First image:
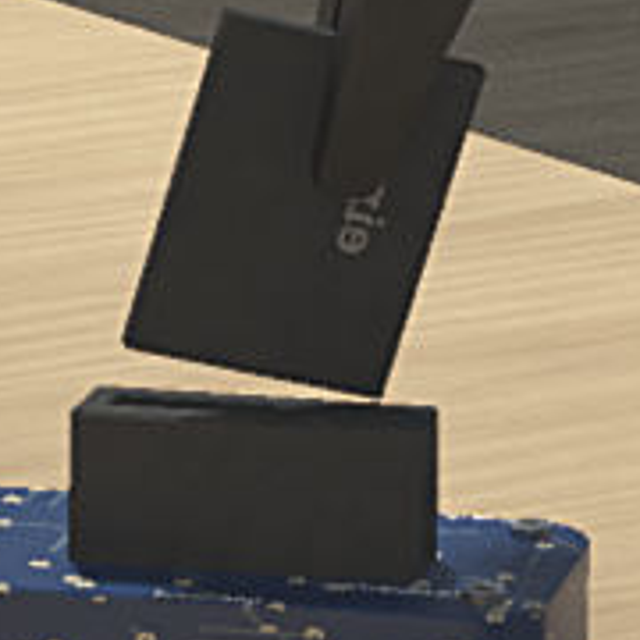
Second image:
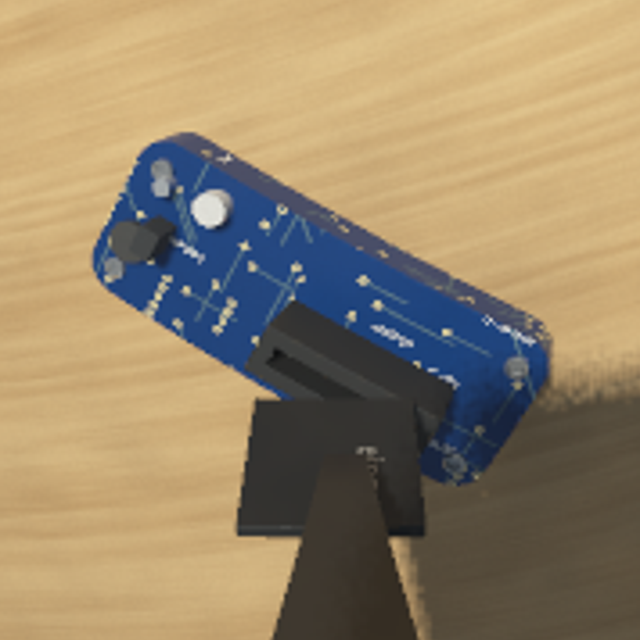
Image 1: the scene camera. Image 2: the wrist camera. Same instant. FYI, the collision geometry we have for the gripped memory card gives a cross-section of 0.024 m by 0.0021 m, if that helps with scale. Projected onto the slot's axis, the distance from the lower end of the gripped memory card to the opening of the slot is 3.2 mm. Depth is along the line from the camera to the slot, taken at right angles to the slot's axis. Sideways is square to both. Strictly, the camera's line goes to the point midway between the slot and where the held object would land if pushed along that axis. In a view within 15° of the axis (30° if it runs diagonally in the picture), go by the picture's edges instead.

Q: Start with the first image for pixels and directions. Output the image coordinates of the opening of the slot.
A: [255, 407]
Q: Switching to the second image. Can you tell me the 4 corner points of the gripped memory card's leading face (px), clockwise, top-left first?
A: [254, 397], [412, 397], [411, 408], [255, 407]
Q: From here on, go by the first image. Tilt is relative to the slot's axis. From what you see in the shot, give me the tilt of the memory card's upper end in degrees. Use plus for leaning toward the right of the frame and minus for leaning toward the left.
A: 16°
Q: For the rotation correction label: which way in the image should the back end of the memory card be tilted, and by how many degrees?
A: Left, 16°
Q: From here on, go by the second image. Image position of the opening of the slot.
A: [340, 396]
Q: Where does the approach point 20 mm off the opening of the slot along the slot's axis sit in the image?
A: [303, 451]
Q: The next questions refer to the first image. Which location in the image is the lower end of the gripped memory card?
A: [251, 371]
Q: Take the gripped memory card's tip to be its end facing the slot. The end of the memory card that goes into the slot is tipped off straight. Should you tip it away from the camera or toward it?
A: toward
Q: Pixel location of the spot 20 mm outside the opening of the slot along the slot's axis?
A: [256, 186]
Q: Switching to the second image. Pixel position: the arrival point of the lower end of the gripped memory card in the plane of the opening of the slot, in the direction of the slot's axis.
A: [339, 395]
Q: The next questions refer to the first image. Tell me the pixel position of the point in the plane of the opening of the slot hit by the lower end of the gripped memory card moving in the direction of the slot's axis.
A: [251, 407]
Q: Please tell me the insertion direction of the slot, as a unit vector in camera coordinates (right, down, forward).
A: [-0.03, 0.98, 0.21]
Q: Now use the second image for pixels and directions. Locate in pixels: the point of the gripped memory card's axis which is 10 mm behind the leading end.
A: [332, 439]
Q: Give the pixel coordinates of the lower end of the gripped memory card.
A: [333, 403]
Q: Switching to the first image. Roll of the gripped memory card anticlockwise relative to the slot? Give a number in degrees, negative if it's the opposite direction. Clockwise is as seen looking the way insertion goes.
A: 26
